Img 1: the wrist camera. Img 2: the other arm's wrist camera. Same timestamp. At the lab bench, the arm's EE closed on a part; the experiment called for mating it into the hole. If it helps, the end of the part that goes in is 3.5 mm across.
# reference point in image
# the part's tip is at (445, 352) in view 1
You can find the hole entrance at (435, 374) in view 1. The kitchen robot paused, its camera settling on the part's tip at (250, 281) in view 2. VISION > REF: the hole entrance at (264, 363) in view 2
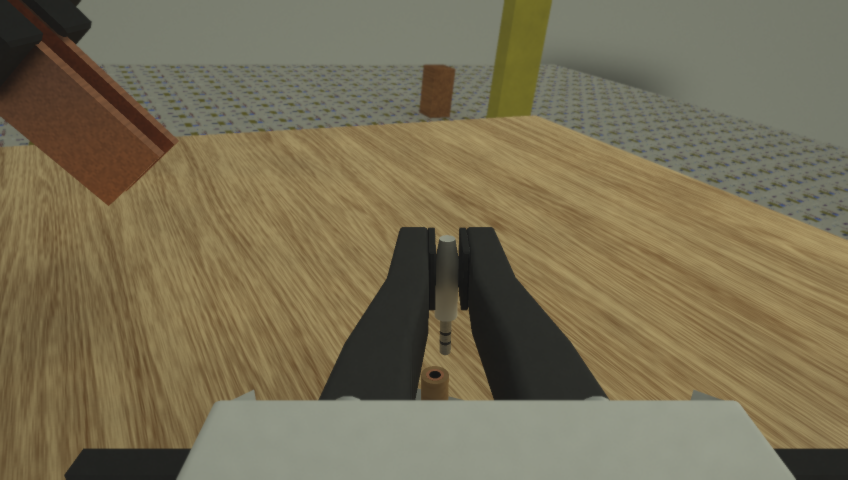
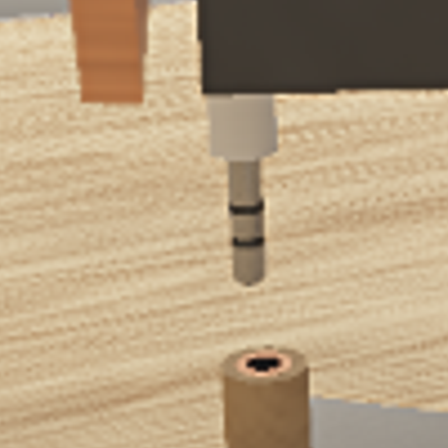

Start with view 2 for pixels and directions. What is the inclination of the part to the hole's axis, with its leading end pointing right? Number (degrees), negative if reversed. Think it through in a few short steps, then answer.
Leading end at (250, 281)
10 mm back along its center line: (245, 187)
If it were straight, that would be at (244, 187)
The difference has a component of 0.8 px right
At about 9.95 px/mm, that's 0.8 / 9.95 = 0.1 mm
Its back end leans asin(0.1 / 10) = 1° that way, so its leading end points left
Answer: -1
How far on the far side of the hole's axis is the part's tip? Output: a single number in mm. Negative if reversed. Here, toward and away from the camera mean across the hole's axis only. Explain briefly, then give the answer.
View 2: leading end at (250, 281), hole at (264, 363)
View 1: leading end at (445, 352), hole at (435, 374)
Let g be the gap along the axis, d the offset away from view 2's camera, and s the offset to the right in view 2
s ≈ -0.9 mm
In view 2 it looks 8.3 mm out along the axis: 0.91 g + 0.41 d = 8.3
In view 1 it looks 3.0 mm across the axis (right is positive): 1.0 d + 0.06 s = 3.0
Solving: g = 7.7 mm, d = 3.1 mm
Answer: 3.1
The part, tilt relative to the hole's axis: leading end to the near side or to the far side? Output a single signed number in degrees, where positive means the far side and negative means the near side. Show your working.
If it were straight, the part would be seen about 68° from end-on
It's seen about 68° from end-on
Its back end leans 68 - 68 = 0°
Answer: 0
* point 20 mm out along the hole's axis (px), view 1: (435, 321)
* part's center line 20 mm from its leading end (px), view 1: (446, 298)
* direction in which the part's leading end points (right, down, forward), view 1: [0.00, 0.90, 0.43]
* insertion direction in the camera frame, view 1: [0.00, 0.91, 0.42]
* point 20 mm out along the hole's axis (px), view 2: (253, 175)
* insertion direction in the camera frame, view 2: [0.06, 0.98, 0.21]
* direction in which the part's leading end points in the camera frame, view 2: [0.05, 0.98, 0.21]
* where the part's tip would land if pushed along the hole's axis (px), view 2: (254, 351)
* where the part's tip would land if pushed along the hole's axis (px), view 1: (444, 372)
